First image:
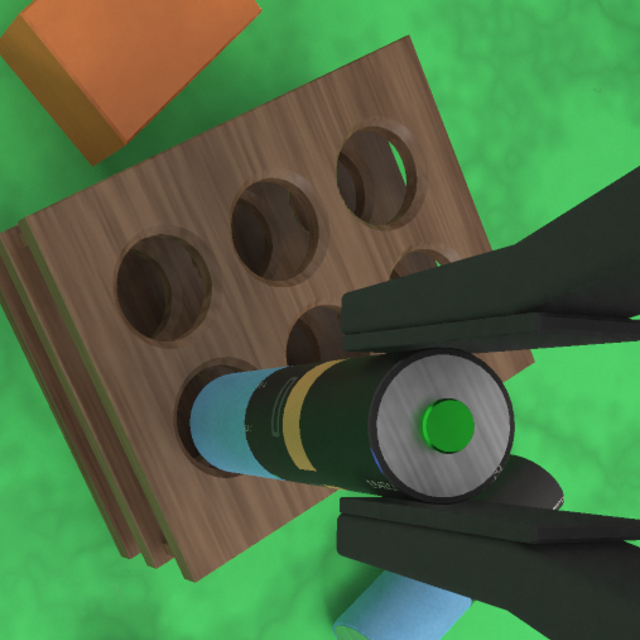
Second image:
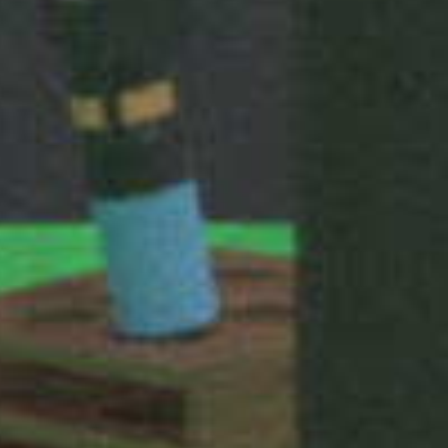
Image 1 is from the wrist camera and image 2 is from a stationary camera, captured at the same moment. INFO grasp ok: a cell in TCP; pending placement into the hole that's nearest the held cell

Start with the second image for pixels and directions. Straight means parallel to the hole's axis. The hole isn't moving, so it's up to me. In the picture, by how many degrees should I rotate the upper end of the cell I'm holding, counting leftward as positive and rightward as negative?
-10°
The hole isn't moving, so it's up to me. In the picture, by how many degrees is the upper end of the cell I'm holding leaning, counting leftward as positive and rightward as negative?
10°
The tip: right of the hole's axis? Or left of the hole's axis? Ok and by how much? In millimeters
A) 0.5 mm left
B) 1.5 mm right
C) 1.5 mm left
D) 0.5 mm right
B
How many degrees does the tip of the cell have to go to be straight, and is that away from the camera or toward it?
4°, toward the camera
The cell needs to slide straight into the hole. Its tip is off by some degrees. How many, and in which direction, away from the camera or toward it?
4 degrees, away from the camera.
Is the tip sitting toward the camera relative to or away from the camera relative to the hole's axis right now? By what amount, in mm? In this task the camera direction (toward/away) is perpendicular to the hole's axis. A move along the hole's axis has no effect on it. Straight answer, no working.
Toward, 0.6 mm
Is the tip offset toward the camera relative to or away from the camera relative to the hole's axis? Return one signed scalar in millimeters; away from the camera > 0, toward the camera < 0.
-0.6
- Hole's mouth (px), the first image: [227, 417]
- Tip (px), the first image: [237, 422]
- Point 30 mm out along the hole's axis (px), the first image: [319, 418]
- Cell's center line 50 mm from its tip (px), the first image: [363, 424]
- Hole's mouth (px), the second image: [160, 330]
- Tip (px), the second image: [168, 321]
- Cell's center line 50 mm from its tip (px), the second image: [121, 85]
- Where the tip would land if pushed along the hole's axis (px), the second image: [168, 331]
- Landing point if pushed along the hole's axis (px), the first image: [232, 422]
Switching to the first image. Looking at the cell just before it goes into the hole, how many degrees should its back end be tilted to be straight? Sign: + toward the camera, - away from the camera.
-11°
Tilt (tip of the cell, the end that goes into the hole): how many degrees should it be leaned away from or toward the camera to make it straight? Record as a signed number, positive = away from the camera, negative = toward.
-11°
